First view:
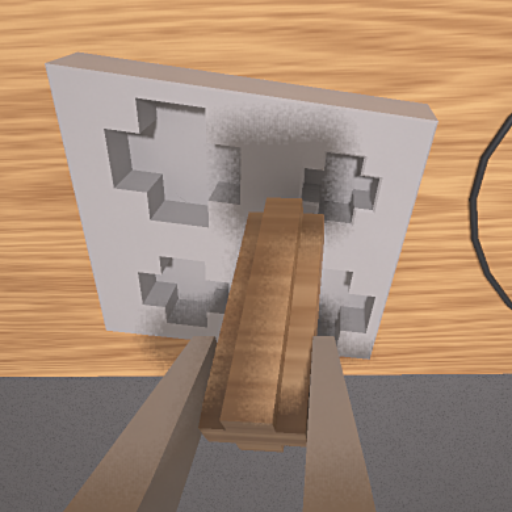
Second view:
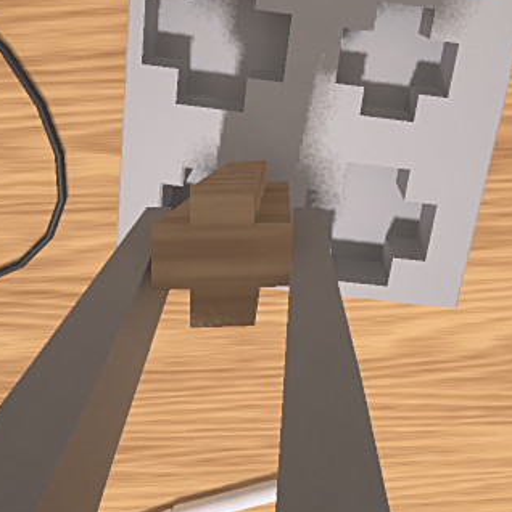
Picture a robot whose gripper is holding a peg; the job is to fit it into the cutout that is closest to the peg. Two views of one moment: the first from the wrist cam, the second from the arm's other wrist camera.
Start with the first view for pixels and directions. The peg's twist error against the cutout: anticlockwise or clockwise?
The twist error is anticlockwise.
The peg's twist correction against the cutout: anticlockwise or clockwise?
The twist correction is clockwise.
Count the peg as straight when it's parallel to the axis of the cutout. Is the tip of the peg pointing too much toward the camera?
Yes
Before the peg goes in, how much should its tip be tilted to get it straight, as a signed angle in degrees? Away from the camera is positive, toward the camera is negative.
+17°
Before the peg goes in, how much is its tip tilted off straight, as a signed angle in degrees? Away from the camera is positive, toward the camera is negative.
-17°
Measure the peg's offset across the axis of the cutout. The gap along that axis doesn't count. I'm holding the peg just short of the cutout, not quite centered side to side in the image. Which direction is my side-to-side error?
Leftward.
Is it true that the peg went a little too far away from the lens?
Yes
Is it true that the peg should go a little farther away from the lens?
No
